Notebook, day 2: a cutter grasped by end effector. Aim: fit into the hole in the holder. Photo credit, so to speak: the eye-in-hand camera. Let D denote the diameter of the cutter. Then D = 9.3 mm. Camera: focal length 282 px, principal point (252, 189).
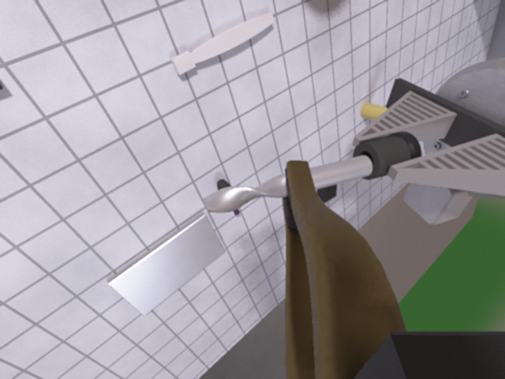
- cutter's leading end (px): (366, 165)
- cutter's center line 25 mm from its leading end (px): (317, 177)
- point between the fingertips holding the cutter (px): (293, 179)
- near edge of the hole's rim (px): (372, 159)
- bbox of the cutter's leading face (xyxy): [360, 157, 372, 173]
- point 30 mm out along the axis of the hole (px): (313, 174)
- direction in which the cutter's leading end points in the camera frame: [0.93, -0.23, 0.29]
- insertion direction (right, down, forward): [0.93, -0.23, 0.29]
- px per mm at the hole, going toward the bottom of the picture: 2.0
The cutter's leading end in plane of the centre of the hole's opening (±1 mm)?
no
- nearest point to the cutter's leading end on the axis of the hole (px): (346, 166)
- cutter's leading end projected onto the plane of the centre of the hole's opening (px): (386, 160)
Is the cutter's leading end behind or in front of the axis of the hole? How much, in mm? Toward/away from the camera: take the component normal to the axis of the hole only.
13.8 mm in front
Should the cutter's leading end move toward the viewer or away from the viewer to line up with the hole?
away
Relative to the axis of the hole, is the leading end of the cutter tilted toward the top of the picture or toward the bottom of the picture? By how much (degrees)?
0 degrees
